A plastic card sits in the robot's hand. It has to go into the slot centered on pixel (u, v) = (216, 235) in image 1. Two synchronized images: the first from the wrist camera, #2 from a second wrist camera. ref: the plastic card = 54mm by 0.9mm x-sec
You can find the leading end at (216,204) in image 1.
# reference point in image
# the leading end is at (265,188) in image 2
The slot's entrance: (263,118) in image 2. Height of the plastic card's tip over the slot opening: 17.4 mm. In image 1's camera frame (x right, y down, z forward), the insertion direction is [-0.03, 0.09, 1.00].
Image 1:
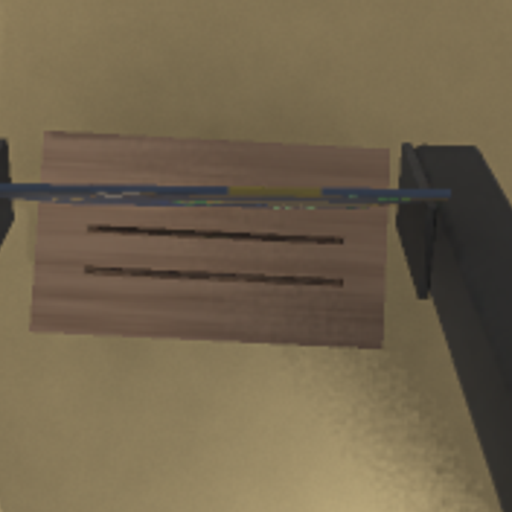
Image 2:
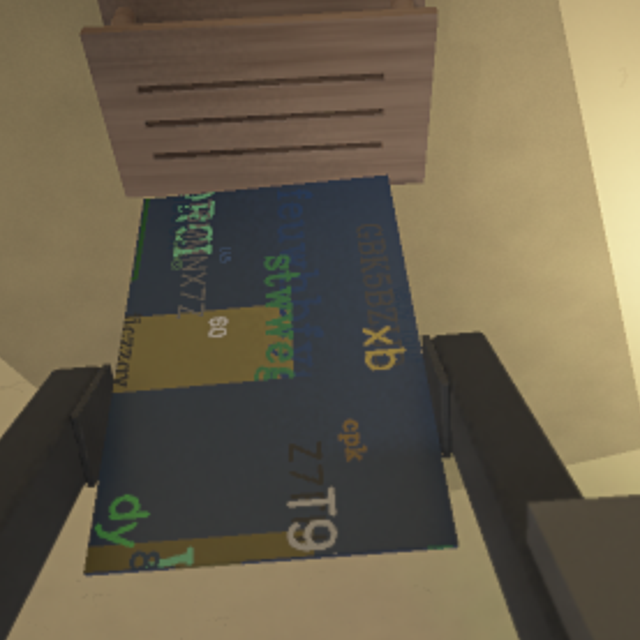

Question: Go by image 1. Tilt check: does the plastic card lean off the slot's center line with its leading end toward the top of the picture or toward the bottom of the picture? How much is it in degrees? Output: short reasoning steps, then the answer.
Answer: Leading end at (216,204)
50 mm back along its center line: (204,198)
If it were straight, that would be at (216,204)
The difference has a component of 5.9 px toward the top of the picture
At about 7.1 px/mm, that's 5.9 / 7.1 = 0.8 mm
Its tail end leans asin(0.8 / 50) = 1° that way, so its leading end points toward the bottom of the picture
Answer: Down, 1 degree
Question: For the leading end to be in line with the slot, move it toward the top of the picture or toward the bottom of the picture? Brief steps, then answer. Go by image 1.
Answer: Leading end at (216,204), slot at (216,235)
Gap along the axis ≈ 17.4 mm
Pushed straight in, it lands at (216,204)
Its miss has a component of 30.4 px toward the top of the picture
Scale that way ≈ 4.72 px/mm
Offset = 30.4 / 4.72 = 6.4 mm
Answer: Down
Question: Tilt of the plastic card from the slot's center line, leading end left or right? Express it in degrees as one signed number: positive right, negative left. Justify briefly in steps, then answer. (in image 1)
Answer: Leading end at (216,204)
50 mm back along its center line: (204,198)
If it were straight, that would be at (216,204)
The difference has a component of 11.3 px left
At about 7.08 px/mm, that's 11.3 / 7.08 = 1.6 mm
Its tail end leans asin(1.6 / 50) = 2° that way, so its leading end points right
Answer: 2
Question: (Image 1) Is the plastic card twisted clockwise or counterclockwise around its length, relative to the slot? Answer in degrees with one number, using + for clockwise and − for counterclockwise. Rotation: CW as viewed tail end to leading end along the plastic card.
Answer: -2
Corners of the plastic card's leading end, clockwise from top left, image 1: (85,200), (348,204), (348,208), (85,205)
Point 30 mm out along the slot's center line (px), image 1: (216,240)
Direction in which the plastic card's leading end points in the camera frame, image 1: [0.01, 0.11, 0.99]
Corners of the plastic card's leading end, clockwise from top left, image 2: (149,198), (381,174), (381,178), (150,201)
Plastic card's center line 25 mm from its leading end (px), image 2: (265,266)
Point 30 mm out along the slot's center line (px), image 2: (259,200)
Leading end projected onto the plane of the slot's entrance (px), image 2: (267,143)
